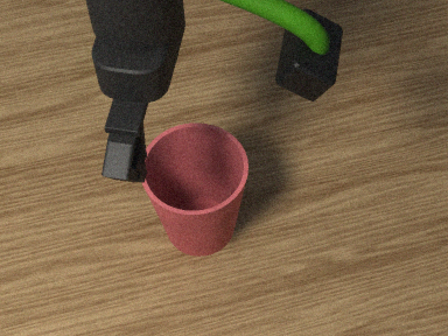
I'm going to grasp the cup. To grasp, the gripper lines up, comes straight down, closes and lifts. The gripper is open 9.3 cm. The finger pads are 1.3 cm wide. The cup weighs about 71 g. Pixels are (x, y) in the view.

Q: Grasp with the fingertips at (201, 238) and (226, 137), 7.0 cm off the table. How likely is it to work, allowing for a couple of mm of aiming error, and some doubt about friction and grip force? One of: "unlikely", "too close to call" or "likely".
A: likely
